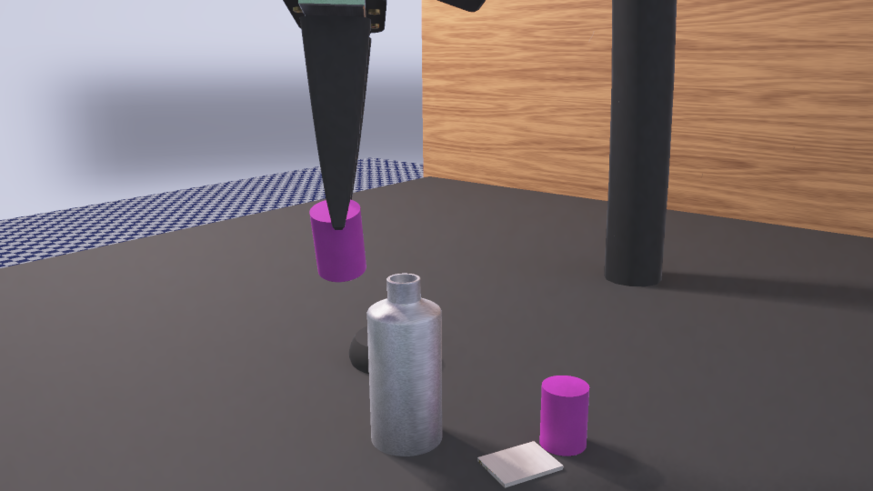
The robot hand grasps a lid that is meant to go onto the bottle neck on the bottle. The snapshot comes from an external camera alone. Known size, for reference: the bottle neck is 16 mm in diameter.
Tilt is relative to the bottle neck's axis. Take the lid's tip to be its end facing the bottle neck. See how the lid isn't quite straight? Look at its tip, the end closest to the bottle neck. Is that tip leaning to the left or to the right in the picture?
Right
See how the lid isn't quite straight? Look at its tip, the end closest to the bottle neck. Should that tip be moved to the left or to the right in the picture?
Left
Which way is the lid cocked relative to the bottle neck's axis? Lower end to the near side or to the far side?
far side
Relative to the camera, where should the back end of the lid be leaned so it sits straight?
Away from the camera
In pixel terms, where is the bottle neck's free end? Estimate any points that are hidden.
(403, 278)
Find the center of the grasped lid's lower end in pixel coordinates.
(342, 269)
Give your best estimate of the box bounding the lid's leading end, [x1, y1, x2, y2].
[318, 256, 366, 282]
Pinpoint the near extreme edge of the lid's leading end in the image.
(342, 282)
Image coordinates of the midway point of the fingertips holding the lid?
(340, 225)
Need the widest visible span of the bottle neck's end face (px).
34 px
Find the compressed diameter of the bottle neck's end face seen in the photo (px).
10 px
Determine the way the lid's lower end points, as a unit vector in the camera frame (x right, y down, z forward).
[0.04, 0.86, 0.51]
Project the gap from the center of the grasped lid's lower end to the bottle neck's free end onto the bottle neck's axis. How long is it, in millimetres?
4.9 mm
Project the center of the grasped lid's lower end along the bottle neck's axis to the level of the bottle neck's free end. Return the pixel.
(342, 279)
